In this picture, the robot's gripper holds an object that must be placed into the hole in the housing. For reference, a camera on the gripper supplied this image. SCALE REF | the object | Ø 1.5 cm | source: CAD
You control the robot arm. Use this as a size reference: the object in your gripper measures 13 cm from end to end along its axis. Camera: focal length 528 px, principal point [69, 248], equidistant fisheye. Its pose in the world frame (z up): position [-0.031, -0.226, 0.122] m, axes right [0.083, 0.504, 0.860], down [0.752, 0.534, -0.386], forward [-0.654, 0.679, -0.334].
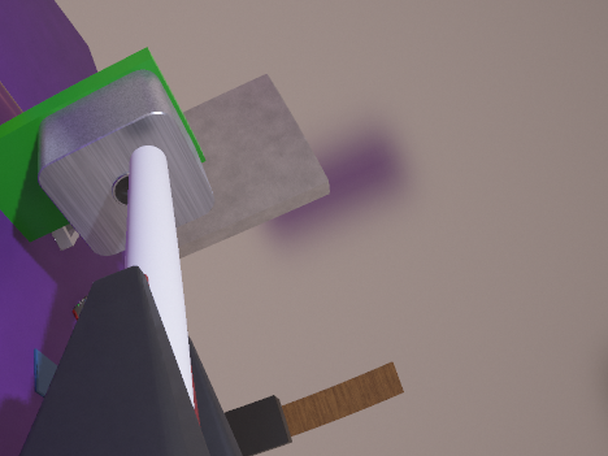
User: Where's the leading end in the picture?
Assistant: [148, 163]
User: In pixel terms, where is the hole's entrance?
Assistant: [134, 190]
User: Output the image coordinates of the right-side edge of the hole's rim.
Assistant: [153, 186]
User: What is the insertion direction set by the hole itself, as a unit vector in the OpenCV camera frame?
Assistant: [-0.04, -0.70, 0.72]
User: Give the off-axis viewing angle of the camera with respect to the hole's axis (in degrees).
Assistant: 39 degrees
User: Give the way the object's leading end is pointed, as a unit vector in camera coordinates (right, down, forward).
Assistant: [0.12, -0.50, 0.86]
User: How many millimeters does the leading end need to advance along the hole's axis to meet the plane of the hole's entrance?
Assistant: 12.4 mm
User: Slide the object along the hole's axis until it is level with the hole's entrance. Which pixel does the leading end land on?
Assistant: [143, 146]
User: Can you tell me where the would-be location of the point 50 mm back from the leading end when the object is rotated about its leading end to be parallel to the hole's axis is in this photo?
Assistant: [170, 251]
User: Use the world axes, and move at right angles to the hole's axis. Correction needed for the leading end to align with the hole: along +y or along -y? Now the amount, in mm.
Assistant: +y, 19.0 mm
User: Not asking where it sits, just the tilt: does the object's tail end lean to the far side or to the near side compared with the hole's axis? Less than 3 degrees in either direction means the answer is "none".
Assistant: Near side
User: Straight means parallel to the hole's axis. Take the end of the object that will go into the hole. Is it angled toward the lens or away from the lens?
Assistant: Away from the lens
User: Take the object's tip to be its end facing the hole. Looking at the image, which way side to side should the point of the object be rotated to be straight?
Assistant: Left
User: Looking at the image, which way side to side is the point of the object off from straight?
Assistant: Right
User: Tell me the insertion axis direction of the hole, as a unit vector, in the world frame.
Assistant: [-1.00, 0.10, 0.00]
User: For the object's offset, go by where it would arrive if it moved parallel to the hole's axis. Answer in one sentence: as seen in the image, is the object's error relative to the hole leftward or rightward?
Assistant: Its error is rightward.
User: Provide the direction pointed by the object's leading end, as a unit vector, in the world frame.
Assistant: [-0.93, 0.38, 0.01]
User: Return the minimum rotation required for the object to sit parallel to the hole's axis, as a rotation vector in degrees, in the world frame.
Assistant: [0, 0, 17]
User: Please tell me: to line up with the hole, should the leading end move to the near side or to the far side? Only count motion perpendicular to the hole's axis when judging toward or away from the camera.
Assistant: Far side
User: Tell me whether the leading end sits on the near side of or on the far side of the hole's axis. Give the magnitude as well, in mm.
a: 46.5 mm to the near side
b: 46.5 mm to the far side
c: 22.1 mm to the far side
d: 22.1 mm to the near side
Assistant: d
